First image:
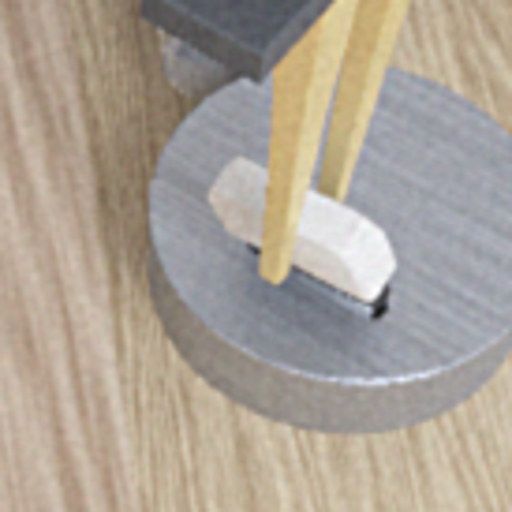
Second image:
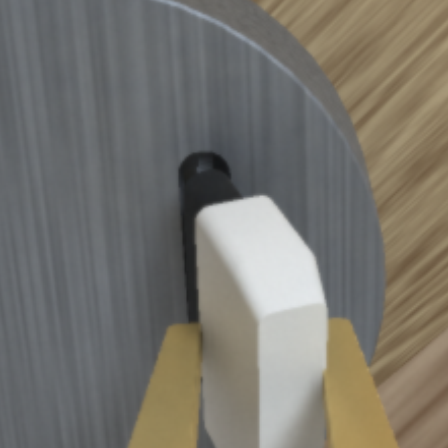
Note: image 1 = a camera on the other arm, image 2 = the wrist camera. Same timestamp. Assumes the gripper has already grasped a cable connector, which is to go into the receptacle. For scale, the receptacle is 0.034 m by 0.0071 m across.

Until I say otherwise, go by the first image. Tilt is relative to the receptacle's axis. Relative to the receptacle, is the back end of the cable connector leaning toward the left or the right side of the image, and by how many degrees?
Toward the left side, 15 degrees

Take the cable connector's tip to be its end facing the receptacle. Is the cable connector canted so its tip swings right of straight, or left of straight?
Right

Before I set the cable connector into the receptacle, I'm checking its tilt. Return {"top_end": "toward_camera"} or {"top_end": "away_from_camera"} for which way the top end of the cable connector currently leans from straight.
{"top_end": "toward_camera"}

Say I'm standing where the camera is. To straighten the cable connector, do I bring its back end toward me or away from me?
Away
